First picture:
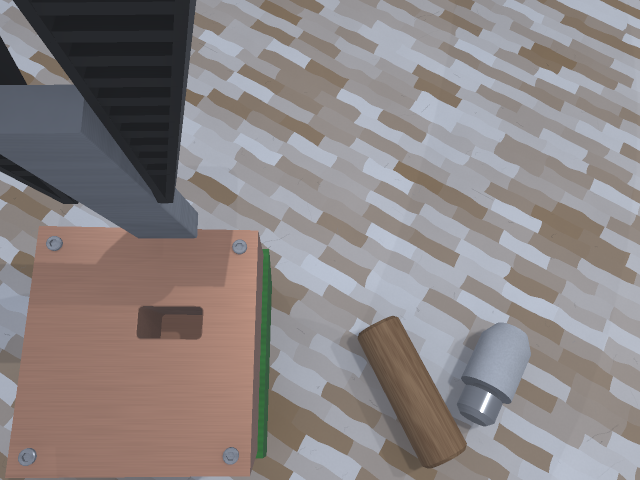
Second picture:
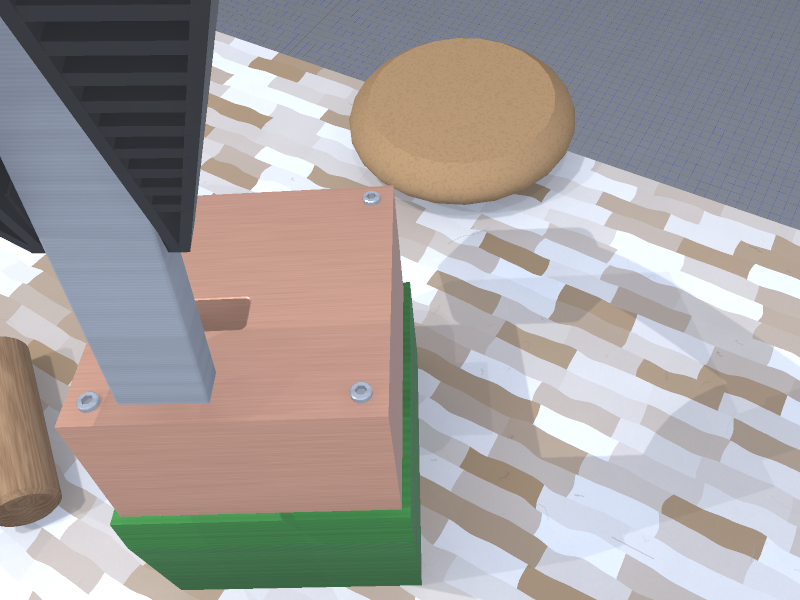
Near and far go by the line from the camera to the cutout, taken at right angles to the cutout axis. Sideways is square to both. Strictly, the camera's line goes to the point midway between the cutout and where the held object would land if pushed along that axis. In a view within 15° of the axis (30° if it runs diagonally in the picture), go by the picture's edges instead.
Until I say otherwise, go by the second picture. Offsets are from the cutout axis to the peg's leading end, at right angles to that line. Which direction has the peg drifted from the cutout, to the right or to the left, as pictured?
It has drifted to the left.
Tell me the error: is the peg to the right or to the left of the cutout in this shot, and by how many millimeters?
To the left, 12.8 millimeters
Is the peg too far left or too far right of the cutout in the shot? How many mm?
Left, 12.8 mm
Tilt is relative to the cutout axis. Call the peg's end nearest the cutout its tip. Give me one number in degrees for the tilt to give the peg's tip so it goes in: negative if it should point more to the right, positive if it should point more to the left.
-4°
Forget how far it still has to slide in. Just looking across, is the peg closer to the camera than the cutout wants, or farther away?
closer
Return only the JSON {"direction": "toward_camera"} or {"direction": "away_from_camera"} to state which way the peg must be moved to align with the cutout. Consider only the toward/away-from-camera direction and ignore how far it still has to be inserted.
{"direction": "away_from_camera"}
